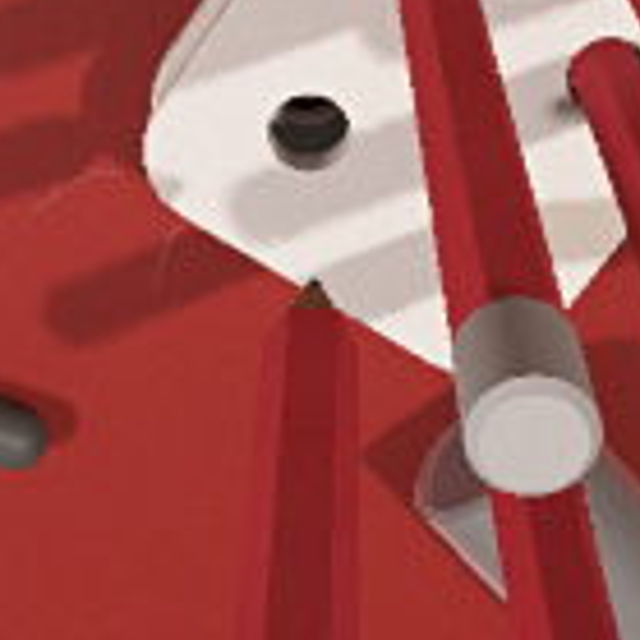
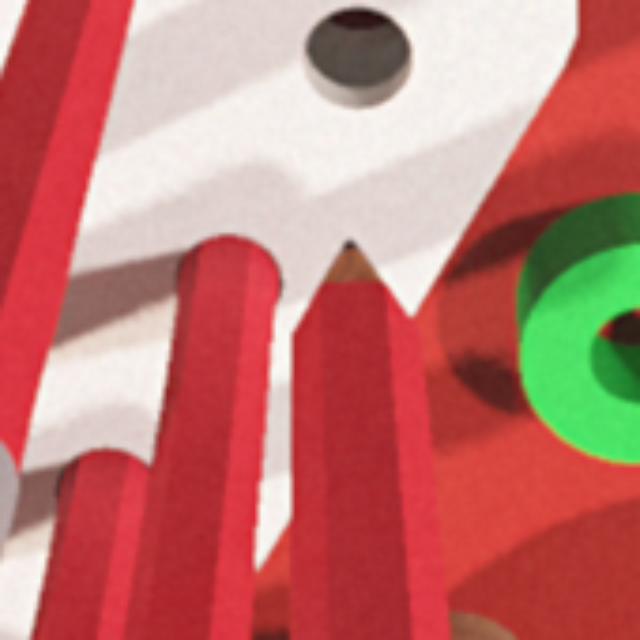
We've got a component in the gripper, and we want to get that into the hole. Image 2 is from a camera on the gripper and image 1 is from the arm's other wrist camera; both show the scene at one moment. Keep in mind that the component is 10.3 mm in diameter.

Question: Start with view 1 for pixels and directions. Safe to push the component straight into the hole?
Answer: Yes. It's lined up and straight, so guide it straight in.
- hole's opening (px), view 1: (309, 132)
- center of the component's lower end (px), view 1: (314, 281)
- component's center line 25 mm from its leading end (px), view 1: (308, 394)
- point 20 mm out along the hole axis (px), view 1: (310, 197)
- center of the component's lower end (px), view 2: (350, 244)
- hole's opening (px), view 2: (357, 58)
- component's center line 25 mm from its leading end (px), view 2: (358, 397)
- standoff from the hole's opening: 41.6 mm
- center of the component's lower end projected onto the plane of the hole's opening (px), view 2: (355, 55)
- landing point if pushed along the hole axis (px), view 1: (311, 135)
